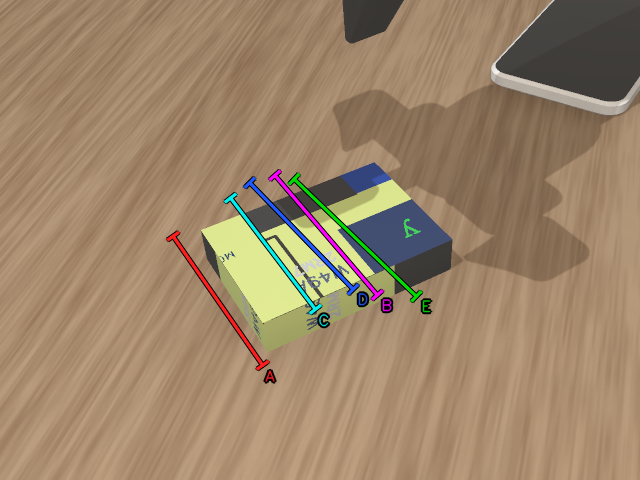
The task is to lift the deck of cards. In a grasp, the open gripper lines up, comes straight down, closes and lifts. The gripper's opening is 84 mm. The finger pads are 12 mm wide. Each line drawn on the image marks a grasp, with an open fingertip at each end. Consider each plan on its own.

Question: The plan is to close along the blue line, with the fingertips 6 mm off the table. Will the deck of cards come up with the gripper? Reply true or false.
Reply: false

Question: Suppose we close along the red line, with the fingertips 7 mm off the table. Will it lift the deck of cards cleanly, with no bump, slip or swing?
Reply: No.

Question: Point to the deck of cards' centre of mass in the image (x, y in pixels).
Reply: [325, 249]
